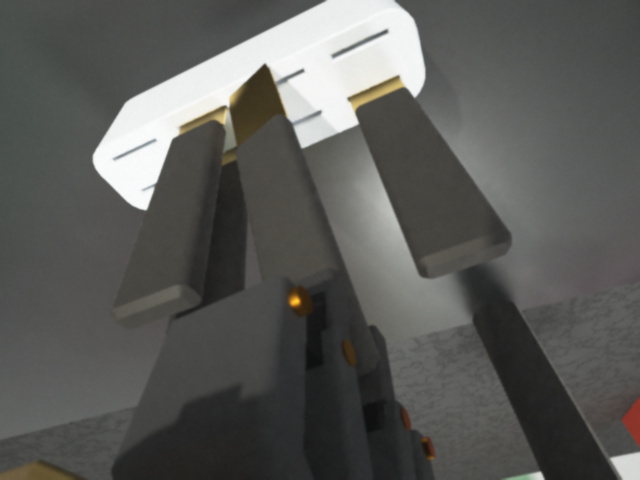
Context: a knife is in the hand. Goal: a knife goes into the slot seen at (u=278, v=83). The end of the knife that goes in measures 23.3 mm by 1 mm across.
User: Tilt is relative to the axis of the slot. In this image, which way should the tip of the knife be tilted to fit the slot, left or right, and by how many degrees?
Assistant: Right, 10 degrees
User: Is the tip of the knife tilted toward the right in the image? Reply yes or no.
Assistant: no
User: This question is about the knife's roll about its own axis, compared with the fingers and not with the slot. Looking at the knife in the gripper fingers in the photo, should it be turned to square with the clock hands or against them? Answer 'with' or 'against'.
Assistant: with
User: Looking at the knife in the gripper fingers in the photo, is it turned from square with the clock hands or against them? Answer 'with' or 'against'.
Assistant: against
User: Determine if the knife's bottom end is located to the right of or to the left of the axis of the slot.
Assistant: left
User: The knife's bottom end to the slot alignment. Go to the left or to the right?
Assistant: right
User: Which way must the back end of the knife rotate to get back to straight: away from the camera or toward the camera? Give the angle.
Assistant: Toward the camera, 8°
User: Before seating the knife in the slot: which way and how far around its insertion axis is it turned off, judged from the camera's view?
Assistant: counterclockwise 16°
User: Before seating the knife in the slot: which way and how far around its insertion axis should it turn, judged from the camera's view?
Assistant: clockwise 16°
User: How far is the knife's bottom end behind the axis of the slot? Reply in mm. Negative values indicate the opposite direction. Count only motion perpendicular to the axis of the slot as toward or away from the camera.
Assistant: -0.8
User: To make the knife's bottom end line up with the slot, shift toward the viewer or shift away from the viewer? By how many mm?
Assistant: 0.8 mm away
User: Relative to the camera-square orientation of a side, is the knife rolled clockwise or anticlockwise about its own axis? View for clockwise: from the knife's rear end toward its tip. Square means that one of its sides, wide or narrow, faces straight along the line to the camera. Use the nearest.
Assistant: anticlockwise
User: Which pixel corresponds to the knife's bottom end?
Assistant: (246, 80)
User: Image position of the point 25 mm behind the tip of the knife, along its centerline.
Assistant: (256, 115)
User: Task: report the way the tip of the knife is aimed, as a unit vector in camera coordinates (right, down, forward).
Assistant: [-0.26, -0.77, 0.58]
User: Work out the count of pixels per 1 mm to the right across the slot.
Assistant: 2.4
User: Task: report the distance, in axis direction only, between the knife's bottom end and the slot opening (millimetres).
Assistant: 1.1
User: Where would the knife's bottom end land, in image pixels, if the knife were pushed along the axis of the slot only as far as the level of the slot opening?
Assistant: (247, 79)
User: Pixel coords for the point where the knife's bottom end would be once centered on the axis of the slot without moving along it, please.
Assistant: (278, 84)
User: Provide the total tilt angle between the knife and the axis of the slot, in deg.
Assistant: 13
